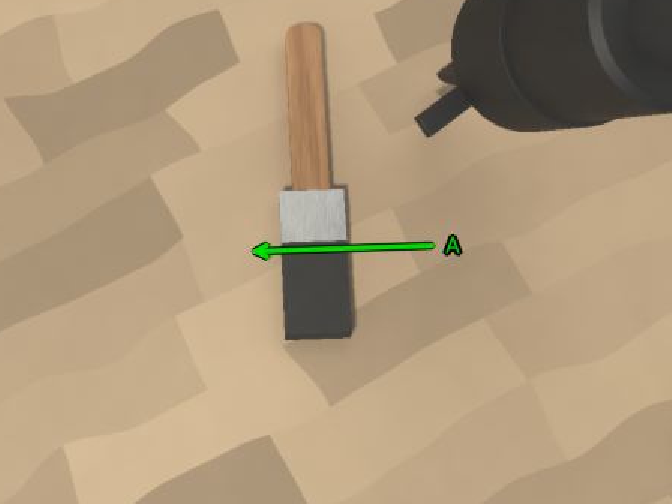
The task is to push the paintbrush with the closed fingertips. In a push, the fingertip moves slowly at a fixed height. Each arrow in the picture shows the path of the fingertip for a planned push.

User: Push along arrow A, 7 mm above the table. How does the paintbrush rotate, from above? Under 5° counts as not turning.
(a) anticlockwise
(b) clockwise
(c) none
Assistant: b
